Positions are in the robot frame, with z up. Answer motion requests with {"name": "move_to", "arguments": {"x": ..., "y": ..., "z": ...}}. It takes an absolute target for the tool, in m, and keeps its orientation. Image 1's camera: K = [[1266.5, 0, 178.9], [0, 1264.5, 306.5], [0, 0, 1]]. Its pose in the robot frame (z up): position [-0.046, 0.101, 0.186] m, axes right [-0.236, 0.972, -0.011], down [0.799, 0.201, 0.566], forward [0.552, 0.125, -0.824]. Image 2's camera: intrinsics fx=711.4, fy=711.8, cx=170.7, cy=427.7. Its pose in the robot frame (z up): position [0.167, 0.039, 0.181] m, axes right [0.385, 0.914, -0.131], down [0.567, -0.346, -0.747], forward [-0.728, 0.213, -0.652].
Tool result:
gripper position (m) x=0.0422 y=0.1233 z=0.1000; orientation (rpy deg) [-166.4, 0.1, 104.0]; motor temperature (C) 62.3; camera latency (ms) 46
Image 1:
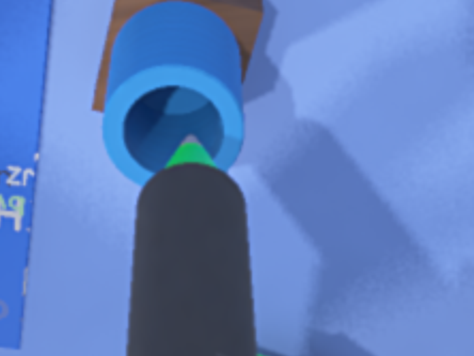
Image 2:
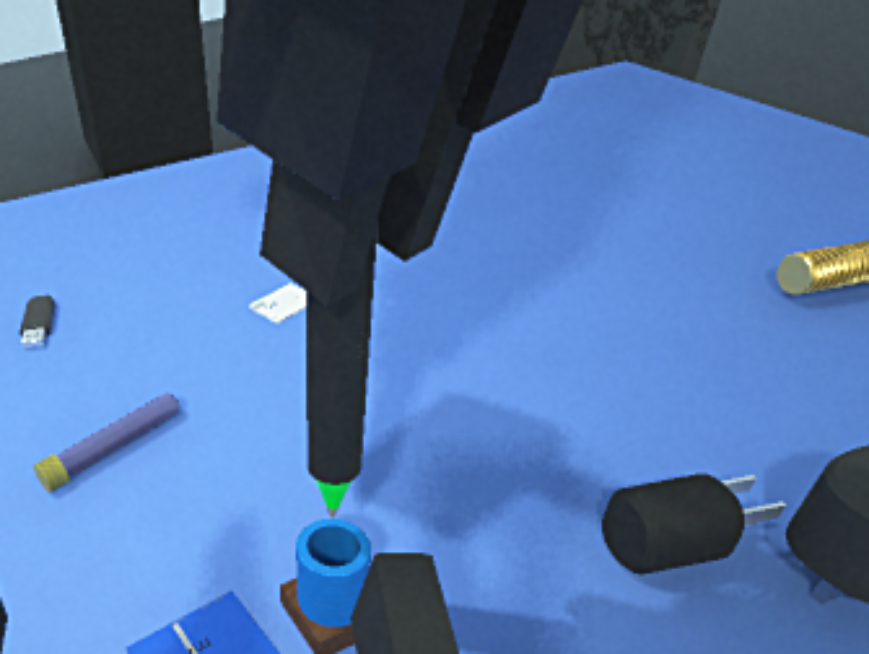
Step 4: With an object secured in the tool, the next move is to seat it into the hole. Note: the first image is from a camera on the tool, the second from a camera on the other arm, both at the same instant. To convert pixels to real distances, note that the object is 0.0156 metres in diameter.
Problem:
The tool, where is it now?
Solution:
x=0.0422 y=0.1233 z=0.1000
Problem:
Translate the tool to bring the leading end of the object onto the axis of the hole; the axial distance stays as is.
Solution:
{"name": "move_to", "arguments": {"x": 0.0461, "y": 0.1213, "z": 0.1000}}
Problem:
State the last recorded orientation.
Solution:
[-166.4, 0.1, 104.0]
